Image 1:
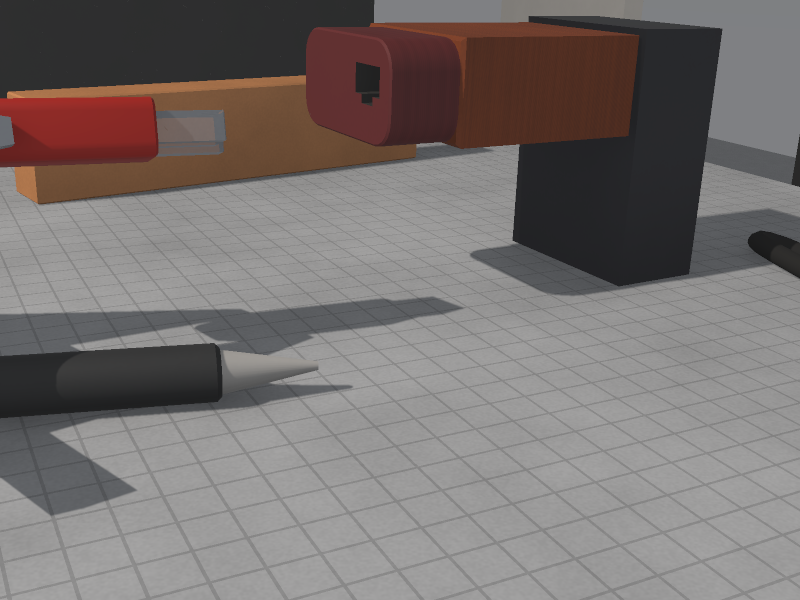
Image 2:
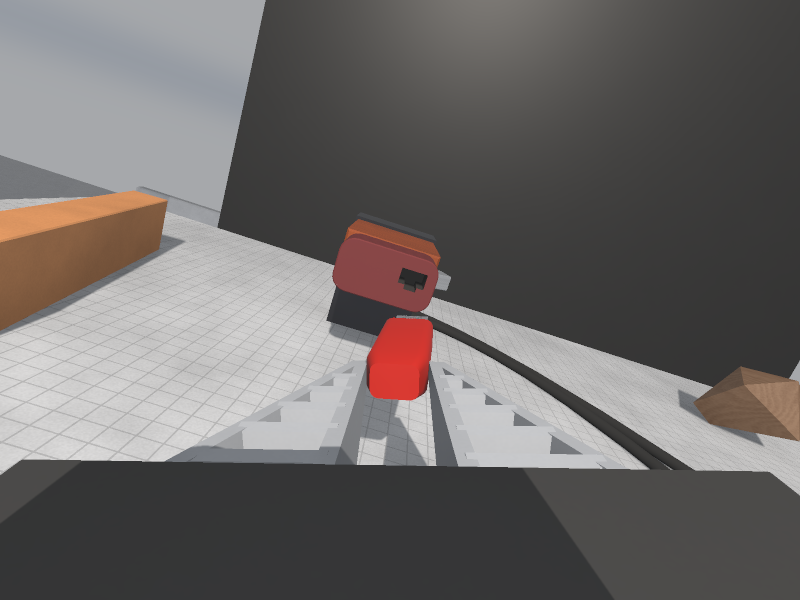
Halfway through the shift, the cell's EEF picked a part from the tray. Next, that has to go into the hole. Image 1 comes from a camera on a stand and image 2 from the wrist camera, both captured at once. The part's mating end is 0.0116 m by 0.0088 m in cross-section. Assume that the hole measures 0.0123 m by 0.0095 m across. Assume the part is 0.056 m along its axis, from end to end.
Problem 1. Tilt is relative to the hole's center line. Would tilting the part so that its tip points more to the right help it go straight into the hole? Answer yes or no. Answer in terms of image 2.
no

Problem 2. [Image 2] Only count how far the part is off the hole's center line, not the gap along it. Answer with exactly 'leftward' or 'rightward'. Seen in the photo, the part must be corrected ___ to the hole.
rightward

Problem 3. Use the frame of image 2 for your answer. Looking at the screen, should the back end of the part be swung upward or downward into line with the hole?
downward

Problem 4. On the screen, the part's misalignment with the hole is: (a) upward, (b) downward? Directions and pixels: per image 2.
(b) downward

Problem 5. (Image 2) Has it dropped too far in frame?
Yes

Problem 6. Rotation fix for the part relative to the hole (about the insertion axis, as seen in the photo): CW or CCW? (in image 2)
CW
